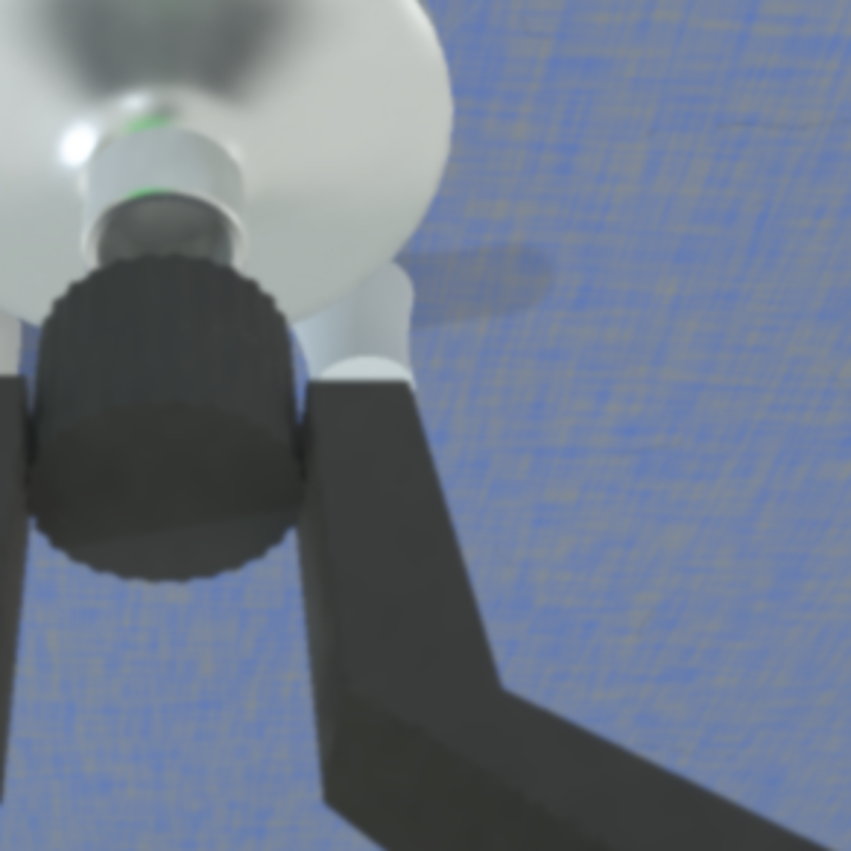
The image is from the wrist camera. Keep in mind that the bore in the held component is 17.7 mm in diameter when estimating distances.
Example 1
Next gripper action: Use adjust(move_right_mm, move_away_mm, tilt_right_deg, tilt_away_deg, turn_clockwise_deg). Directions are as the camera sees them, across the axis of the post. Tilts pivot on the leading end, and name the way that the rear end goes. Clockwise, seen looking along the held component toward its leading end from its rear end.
adjust(0.0, 0.1, 0, 0, 0)

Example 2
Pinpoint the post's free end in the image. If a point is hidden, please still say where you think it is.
[165, 254]

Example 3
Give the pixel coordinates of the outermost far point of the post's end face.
[165, 316]

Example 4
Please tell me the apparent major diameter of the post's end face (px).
168 px

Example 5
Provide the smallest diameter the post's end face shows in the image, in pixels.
127 px

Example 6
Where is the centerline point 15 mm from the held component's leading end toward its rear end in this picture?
[165, 477]

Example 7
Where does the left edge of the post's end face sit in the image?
[81, 254]

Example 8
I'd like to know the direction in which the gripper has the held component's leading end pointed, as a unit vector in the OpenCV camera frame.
[-0.02, -0.63, 0.77]

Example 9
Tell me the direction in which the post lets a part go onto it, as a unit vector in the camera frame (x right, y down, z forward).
[-0.02, -0.63, 0.77]

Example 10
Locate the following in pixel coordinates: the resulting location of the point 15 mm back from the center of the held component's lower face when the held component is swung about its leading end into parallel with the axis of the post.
[165, 477]

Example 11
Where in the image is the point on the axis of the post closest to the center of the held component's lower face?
[165, 348]

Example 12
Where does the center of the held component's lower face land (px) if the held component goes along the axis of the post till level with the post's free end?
[165, 254]

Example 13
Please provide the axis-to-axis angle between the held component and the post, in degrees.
0 deg
